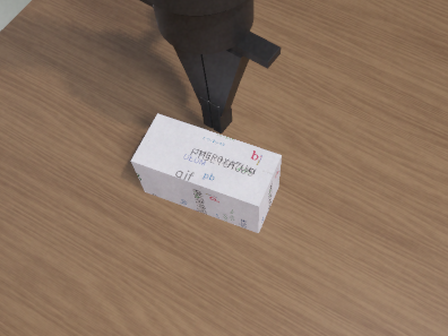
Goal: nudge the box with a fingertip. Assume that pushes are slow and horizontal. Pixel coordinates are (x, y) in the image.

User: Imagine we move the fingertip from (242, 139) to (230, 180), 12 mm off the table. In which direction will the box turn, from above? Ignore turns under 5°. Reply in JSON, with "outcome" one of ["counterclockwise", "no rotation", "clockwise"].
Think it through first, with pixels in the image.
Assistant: In the image, it goes mostly down.
The center of mass is at (209, 174). Projected to the push's height, it's at (210, 182).
The push's line passes right of the center of mass.
Pushing down, right of the center of mass, turns it clockwise.
Answer: {"outcome": "clockwise"}
